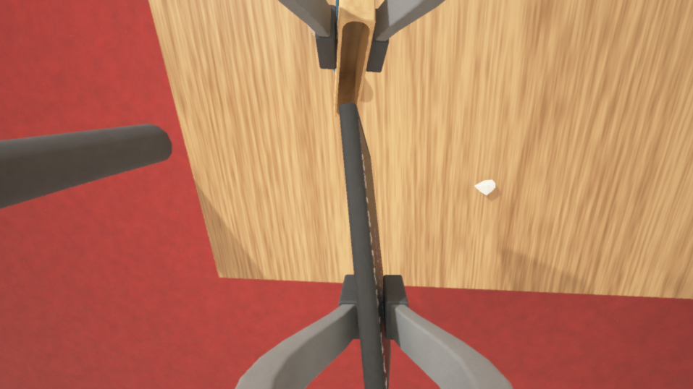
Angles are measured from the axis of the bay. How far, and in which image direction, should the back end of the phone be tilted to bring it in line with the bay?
6° to the left
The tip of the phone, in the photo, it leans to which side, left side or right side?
left
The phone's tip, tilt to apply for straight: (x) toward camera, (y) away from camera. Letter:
y
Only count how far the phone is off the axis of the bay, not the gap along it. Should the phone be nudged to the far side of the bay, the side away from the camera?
No
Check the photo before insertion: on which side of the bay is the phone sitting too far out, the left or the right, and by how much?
The right, 4.4 mm
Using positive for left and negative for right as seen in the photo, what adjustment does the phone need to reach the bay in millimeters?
+4.4 mm
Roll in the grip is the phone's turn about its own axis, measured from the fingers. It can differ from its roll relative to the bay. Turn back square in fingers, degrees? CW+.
+5°
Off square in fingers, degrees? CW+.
-5°
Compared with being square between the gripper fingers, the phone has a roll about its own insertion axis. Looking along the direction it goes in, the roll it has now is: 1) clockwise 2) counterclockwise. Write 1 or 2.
2
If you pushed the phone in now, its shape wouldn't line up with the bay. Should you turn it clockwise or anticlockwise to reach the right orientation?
Turn it clockwise.
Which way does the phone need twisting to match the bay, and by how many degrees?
Clockwise, 14°
